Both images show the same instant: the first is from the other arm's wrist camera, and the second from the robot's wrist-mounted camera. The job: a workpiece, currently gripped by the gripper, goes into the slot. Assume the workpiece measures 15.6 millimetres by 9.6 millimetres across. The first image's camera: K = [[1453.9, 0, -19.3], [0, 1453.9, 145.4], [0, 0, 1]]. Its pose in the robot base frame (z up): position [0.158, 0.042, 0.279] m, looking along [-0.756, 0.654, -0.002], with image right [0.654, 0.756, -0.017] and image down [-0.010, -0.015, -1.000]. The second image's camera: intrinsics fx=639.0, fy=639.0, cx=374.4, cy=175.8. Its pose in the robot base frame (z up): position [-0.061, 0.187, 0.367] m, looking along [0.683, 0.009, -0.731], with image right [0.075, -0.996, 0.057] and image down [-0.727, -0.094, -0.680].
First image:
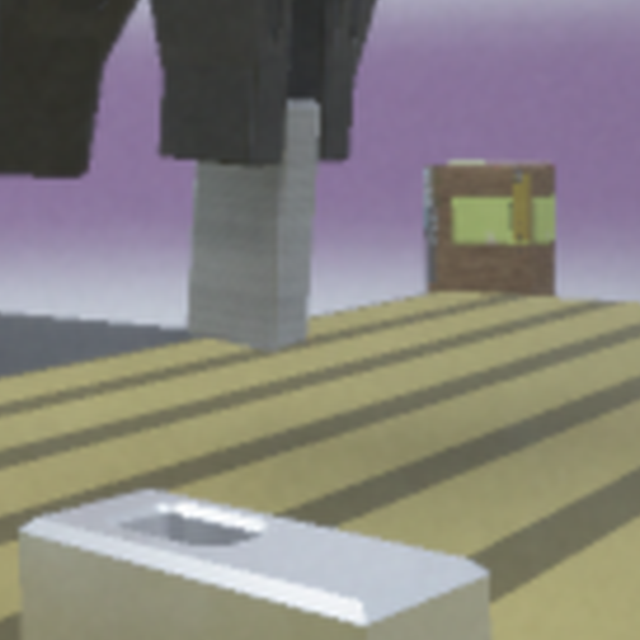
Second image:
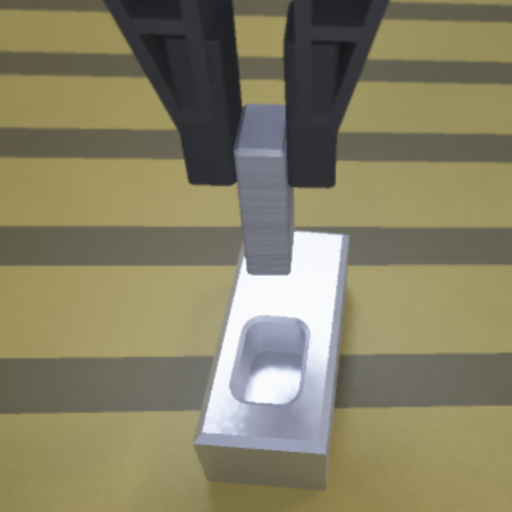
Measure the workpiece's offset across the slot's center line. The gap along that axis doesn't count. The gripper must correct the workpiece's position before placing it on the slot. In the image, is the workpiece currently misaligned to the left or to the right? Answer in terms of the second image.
To the right

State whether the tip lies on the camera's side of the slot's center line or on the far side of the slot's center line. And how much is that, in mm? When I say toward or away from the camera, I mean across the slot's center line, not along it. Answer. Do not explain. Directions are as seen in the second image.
far side, 11 mm

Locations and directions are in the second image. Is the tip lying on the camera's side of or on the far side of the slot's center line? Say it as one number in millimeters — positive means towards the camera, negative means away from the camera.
-11

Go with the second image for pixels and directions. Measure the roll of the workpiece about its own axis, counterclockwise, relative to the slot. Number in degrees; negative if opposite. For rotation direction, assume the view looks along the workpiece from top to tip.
5

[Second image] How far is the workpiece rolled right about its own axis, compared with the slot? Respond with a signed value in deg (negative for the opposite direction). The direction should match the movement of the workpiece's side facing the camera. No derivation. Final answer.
5

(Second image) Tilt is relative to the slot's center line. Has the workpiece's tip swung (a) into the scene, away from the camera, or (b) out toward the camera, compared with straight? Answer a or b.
b

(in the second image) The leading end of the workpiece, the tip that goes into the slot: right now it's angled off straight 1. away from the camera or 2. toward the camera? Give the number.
2

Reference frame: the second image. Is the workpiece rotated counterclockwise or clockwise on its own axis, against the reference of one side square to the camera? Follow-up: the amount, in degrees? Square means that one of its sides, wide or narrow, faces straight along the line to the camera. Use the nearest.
clockwise, 8 degrees
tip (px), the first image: (245, 339)
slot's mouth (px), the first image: (189, 523)
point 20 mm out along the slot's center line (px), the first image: (187, 392)
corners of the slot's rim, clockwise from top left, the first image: (103, 520), (168, 502), (276, 527), (212, 547)
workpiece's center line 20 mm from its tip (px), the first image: (253, 203)
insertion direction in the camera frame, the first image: [0.02, 1.00, 0.00]
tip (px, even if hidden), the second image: (271, 250)
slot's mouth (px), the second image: (271, 358)
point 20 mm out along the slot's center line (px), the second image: (265, 315)
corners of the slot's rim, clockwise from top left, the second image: (248, 317), (307, 322), (295, 402), (231, 397)
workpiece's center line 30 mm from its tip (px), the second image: (264, 147)
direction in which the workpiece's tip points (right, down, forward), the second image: [-0.06, 0.74, 0.67]
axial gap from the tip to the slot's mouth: 29 mm
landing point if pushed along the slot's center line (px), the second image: (278, 317)
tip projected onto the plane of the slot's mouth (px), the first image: (248, 538)

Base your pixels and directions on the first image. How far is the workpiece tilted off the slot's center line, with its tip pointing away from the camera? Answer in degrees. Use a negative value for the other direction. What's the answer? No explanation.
3

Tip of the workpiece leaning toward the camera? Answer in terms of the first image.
No
